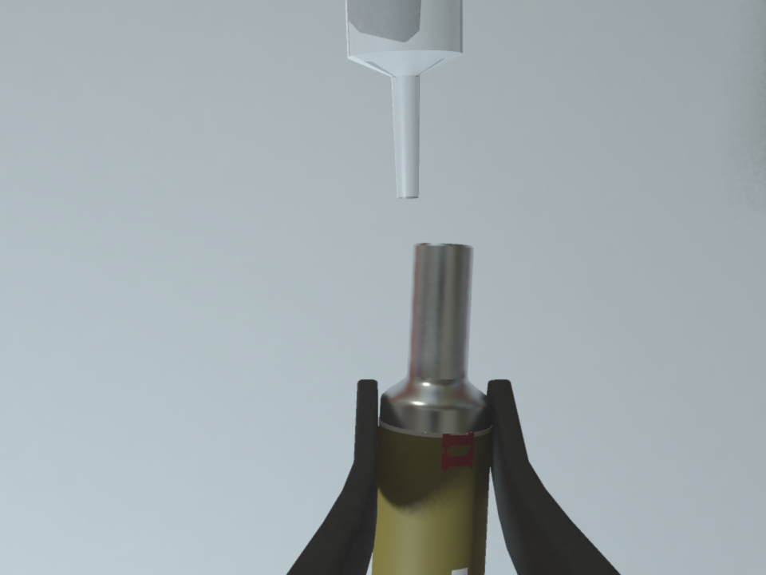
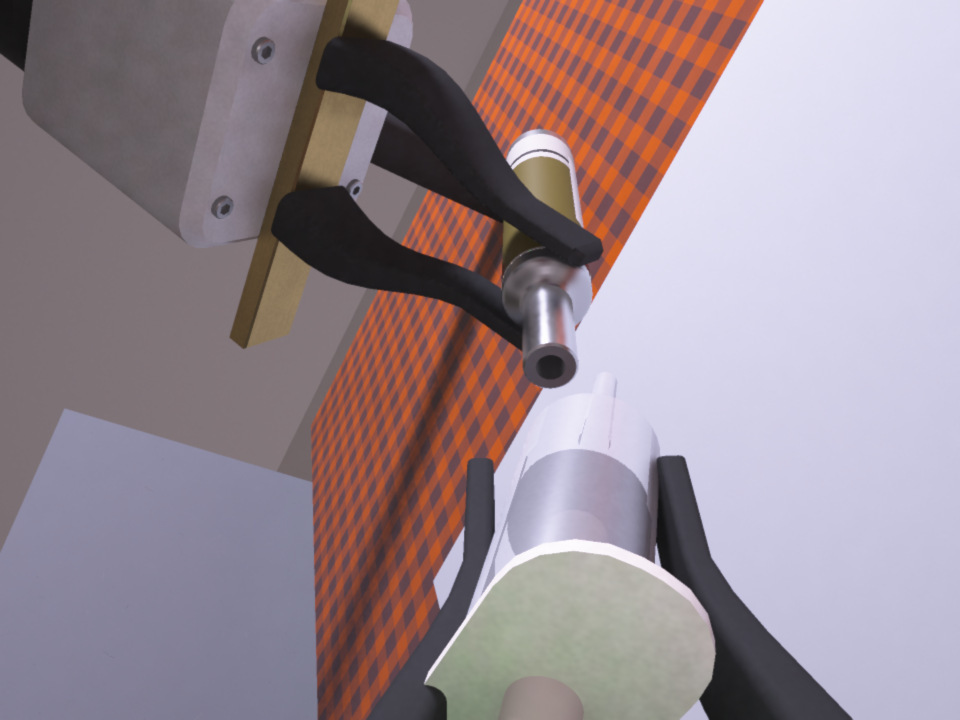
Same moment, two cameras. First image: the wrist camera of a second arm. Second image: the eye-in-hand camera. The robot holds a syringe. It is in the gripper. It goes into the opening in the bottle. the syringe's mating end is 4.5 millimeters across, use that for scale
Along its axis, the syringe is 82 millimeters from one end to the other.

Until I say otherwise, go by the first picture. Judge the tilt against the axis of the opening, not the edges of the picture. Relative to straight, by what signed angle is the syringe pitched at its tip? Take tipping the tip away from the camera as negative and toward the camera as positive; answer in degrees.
-13°

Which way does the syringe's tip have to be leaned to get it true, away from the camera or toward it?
Toward

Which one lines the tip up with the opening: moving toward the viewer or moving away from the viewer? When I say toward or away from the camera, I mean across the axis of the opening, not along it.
Toward

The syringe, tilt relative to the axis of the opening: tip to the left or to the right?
Right

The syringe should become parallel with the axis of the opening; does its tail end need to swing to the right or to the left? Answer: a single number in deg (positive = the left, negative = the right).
-4
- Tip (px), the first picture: (408, 197)
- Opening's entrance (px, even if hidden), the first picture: (443, 244)
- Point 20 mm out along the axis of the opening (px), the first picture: (449, 116)
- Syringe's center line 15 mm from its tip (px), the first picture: (406, 103)
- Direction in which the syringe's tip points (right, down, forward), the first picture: [0.03, 0.97, 0.23]
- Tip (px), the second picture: (605, 382)
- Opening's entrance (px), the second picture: (550, 367)
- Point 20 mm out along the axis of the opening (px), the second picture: (554, 442)
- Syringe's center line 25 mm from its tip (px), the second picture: (590, 463)
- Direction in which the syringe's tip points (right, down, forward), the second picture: [0.21, -0.41, 0.89]
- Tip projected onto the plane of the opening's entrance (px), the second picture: (601, 355)
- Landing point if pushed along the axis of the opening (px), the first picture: (405, 245)

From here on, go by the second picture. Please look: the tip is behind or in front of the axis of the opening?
In front

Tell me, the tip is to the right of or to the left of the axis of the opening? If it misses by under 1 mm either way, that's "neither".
Right
